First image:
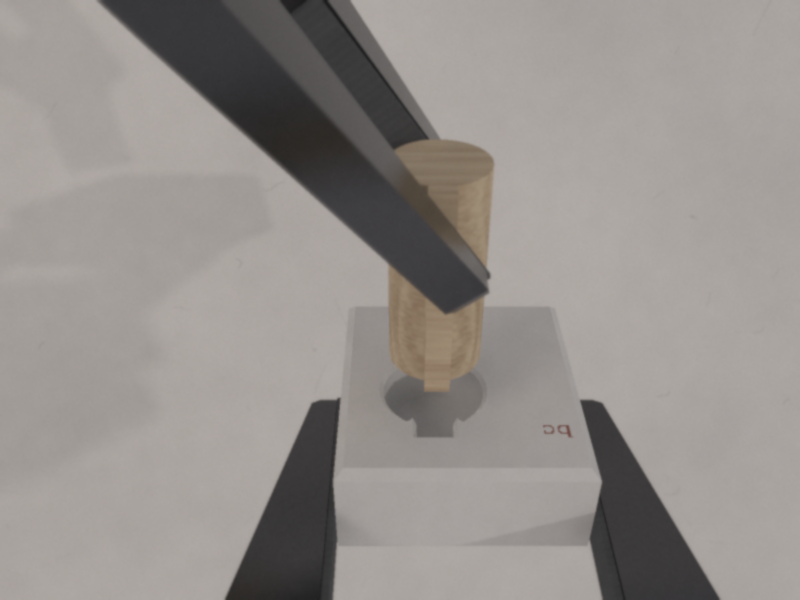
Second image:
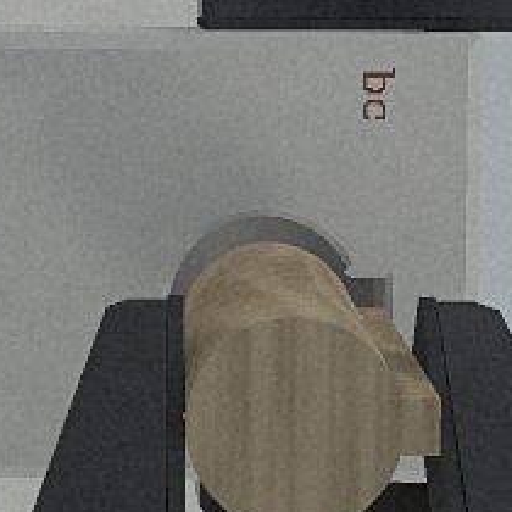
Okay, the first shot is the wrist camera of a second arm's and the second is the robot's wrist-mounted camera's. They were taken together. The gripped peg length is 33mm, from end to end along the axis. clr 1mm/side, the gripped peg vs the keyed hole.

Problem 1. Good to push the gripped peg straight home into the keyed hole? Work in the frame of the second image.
Yes. It's lined up and straight, so slide it straight in.

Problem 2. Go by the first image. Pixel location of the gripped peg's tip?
(434, 351)

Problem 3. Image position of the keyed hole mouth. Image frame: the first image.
(433, 388)

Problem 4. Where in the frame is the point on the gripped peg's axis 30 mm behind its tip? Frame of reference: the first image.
(440, 179)

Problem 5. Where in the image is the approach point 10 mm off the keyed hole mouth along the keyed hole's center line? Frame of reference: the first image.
(434, 340)

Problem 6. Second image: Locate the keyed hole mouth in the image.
(263, 311)

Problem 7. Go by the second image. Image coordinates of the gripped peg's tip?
(268, 329)

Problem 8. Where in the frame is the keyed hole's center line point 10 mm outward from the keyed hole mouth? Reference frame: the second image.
(269, 334)

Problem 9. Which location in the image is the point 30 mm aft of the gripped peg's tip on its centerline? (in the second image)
(292, 416)

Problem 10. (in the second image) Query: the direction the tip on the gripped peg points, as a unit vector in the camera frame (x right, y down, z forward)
[0.02, -0.05, 1.00]

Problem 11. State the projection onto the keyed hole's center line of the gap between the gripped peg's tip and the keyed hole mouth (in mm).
7.9 mm

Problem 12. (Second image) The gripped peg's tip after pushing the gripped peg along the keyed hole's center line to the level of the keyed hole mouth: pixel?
(263, 311)

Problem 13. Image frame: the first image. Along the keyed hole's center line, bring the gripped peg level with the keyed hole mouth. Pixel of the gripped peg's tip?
(433, 388)

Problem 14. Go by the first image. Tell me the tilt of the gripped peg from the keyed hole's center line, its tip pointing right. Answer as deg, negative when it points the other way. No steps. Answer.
0
